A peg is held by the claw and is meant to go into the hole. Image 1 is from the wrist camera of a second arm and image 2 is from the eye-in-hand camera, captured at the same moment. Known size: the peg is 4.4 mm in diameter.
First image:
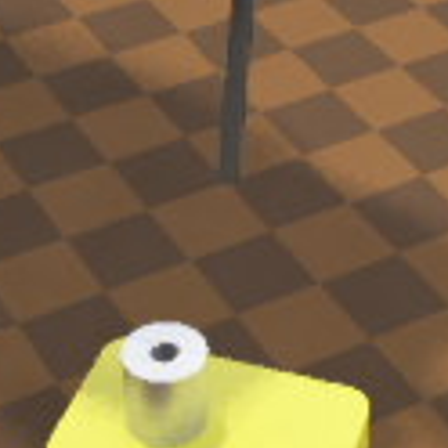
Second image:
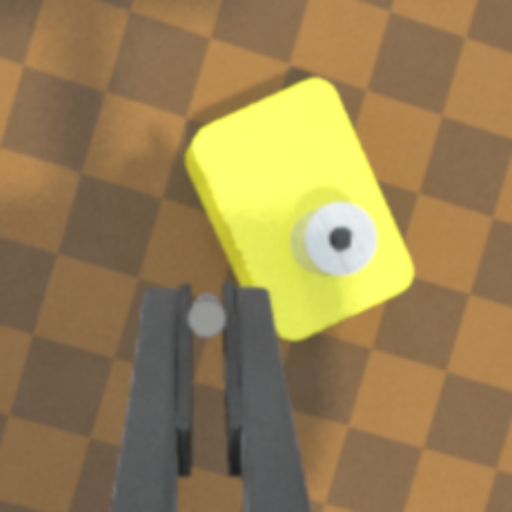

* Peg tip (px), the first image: [228, 178]
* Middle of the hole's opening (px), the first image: [164, 351]
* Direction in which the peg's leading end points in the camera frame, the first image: [-0.09, 0.89, 0.44]
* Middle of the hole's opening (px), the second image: [341, 238]
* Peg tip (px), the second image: [206, 304]
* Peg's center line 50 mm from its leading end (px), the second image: [206, 313]
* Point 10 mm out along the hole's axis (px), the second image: [354, 236]
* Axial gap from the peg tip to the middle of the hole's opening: 1.51 cm
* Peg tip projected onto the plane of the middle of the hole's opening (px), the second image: [198, 302]
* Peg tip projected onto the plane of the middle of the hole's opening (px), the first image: [228, 240]
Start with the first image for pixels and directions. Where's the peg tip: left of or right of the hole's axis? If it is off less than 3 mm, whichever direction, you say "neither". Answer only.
Right
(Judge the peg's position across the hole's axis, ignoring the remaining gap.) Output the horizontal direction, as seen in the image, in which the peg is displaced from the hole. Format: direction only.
right
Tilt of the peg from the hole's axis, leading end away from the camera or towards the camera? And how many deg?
Towards, 4.2 degrees
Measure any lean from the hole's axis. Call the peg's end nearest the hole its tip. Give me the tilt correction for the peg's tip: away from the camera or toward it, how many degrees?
Away from the camera, 4.2°
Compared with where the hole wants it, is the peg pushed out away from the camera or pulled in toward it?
Pushed out
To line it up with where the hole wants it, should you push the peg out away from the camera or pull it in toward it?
Pull in
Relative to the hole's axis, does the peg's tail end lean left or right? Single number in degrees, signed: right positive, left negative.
4.6
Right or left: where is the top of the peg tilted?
right
